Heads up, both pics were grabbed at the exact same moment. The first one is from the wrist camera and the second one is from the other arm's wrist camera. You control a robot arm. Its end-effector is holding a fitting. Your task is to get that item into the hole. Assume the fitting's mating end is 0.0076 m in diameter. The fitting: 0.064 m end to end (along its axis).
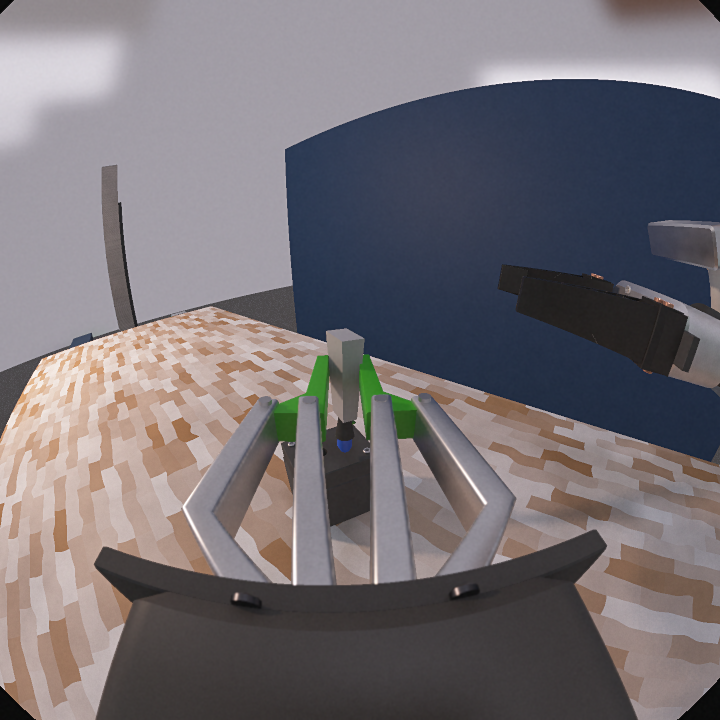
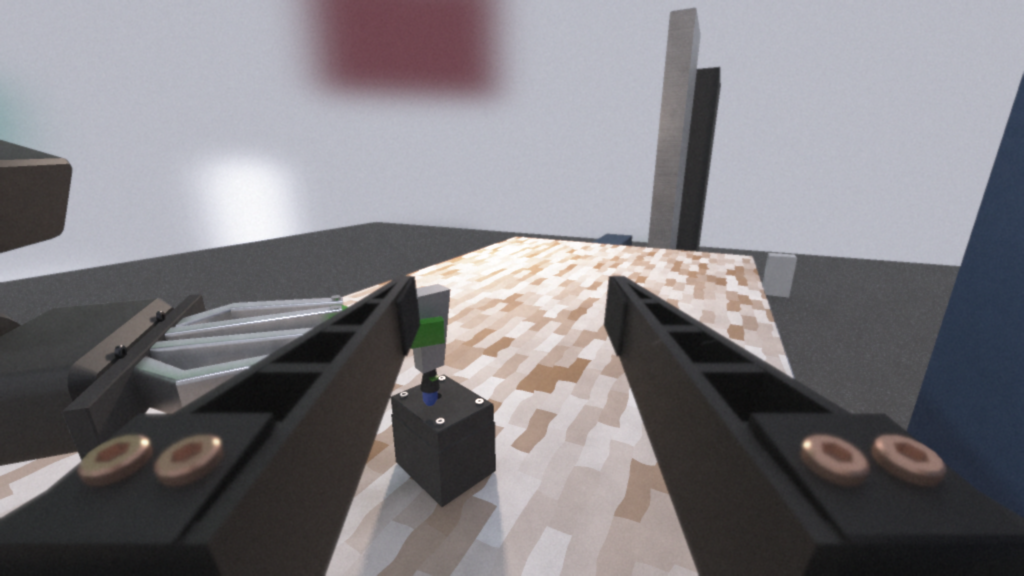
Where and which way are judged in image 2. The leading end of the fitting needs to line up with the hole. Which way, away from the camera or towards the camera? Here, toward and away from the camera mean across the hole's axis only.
Away
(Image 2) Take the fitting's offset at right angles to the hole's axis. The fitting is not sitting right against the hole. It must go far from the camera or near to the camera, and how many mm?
Far from the camera, by 14.5 mm.
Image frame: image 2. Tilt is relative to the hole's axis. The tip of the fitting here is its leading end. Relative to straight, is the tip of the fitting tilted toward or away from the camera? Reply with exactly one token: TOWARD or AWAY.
AWAY
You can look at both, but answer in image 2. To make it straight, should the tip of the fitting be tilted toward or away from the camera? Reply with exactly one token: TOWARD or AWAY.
TOWARD
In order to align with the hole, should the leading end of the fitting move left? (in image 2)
No
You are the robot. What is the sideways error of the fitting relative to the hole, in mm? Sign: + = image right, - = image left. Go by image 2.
-2.7 mm
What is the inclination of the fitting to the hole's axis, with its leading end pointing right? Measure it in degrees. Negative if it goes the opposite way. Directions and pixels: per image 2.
-2.5
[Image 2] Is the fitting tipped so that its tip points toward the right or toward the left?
Its tip points toward the left.
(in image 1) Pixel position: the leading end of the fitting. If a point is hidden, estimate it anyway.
(344, 449)
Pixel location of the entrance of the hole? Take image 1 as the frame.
(320, 452)
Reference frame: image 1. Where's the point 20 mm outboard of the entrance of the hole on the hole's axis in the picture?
(316, 423)
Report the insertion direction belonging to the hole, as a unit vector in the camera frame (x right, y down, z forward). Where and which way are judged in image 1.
[0.04, 0.93, 0.36]
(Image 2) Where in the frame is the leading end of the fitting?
(430, 403)
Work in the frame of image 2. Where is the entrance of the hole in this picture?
(434, 396)
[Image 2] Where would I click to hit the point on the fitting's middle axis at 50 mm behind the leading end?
(428, 316)
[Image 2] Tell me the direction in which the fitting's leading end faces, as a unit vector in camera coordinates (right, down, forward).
[-0.05, 0.94, 0.32]
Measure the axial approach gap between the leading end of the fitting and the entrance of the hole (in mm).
5.0 mm
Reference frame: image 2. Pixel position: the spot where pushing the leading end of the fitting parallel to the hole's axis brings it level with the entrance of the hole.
(430, 411)
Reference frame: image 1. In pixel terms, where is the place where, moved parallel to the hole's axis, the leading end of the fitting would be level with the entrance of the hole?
(345, 456)
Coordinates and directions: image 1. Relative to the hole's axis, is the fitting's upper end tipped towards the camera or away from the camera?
Away
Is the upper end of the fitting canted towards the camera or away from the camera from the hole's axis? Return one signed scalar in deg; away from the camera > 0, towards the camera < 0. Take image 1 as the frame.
1.8
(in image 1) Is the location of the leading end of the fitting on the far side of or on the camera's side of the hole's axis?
Camera's side
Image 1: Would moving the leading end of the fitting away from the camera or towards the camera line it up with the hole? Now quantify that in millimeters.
Away, 5.8 mm
